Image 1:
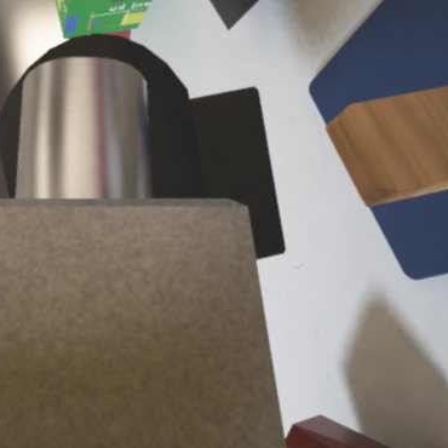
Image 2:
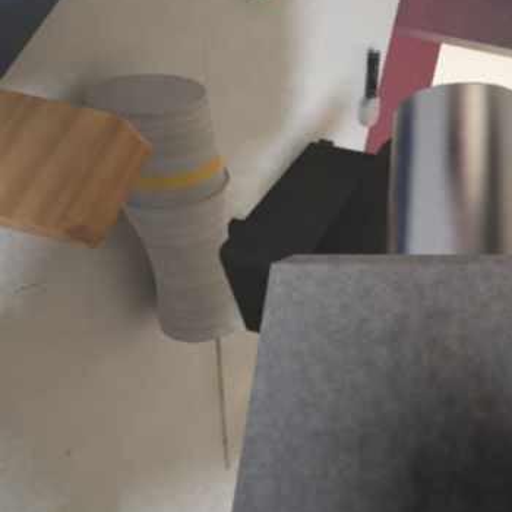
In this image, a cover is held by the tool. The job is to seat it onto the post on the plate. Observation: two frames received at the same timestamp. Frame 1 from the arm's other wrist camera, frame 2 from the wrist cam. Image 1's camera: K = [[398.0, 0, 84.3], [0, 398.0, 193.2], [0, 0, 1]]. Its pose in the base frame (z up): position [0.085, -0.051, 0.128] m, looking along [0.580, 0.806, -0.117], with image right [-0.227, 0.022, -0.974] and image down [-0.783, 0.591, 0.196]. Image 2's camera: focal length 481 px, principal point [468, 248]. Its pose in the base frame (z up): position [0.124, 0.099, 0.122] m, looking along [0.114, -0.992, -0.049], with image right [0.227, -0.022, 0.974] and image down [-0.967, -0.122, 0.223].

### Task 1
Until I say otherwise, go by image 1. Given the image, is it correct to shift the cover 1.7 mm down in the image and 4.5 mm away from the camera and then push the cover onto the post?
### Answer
Not yet. Tilt the cover's back end 2° toward the camera, pivoting on its leading end. Twist it 25° counterclockwise, as seen from its back end. Then make that move, and slide it straight on.
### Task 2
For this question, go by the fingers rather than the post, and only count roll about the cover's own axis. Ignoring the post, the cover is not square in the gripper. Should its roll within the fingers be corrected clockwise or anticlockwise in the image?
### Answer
Anticlockwise
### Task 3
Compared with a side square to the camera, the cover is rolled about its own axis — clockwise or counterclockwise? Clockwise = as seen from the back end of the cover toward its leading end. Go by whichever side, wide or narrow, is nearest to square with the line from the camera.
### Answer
clockwise
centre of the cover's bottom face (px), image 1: [246, 171]
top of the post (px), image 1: [350, 157]
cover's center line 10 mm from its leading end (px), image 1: [200, 181]
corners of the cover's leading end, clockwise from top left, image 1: [213, 103], [258, 84], [287, 255], [237, 238]
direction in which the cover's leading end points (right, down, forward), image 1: [0.98, -0.20, 0.08]
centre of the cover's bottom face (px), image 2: [280, 230]
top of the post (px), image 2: [119, 185]
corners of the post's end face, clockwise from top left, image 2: [133, 133], [152, 151], [104, 237], [80, 223]
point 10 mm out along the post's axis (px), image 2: [173, 197]
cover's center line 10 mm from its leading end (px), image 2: [333, 242]
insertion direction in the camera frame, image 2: [-0.97, -0.22, 0.05]
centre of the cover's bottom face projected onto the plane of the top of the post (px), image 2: [136, 197]
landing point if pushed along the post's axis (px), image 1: [365, 147]
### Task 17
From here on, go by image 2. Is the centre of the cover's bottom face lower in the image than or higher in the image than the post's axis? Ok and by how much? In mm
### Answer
1.4 mm lower
